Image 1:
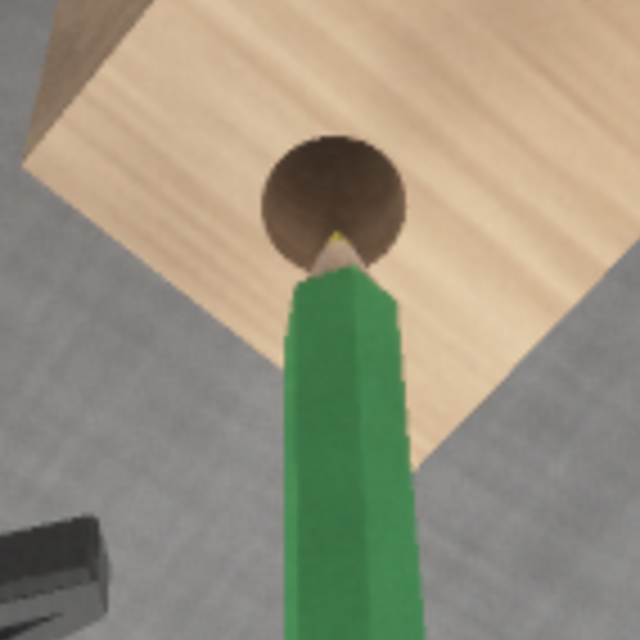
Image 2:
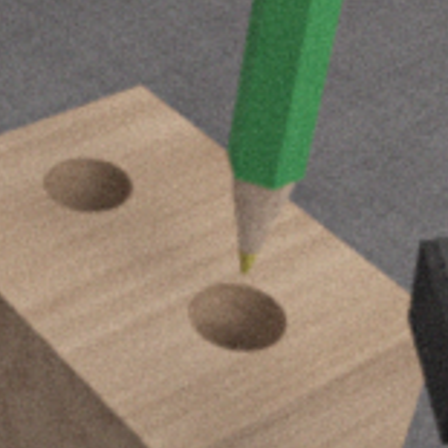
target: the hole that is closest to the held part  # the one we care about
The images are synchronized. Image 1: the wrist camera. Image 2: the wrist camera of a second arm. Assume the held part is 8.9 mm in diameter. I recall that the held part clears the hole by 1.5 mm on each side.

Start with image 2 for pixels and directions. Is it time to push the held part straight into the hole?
Yes. It's lined up and straight, so push it straight in.
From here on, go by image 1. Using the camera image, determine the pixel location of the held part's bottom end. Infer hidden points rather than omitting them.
(337, 237)
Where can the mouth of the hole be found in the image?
(333, 206)
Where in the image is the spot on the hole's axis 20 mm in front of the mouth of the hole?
(337, 309)
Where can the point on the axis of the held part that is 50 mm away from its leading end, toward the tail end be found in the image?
(350, 552)
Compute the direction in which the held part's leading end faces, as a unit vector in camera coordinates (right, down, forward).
[0.01, -0.58, 0.82]
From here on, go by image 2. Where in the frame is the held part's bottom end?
(244, 271)
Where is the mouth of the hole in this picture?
(237, 316)
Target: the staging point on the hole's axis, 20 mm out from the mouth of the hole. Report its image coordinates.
(262, 182)
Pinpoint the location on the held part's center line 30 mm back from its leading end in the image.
(287, 49)
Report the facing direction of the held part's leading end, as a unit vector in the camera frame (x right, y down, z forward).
[-0.07, 0.79, 0.61]
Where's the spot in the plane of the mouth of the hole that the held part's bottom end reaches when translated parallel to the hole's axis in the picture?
(236, 315)
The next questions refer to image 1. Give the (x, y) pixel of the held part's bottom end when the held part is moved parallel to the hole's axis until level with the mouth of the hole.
(336, 204)
